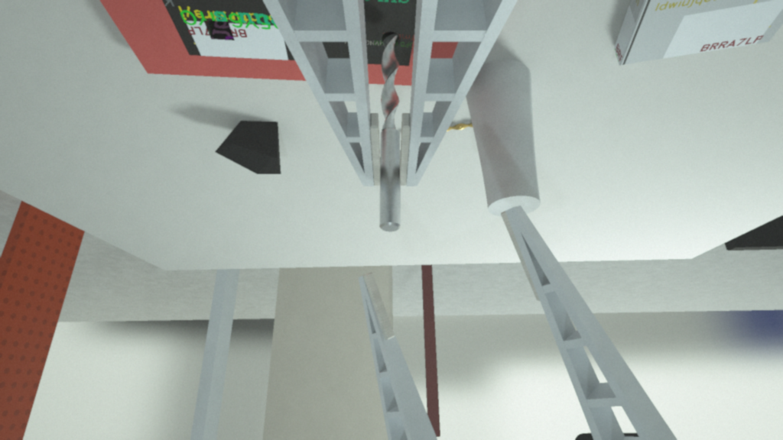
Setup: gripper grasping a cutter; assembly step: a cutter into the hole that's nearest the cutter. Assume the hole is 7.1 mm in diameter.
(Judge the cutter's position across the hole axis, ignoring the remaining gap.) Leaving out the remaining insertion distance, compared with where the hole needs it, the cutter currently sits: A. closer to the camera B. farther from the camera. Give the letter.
A

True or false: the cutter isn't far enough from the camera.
True

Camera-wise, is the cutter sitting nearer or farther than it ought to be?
nearer
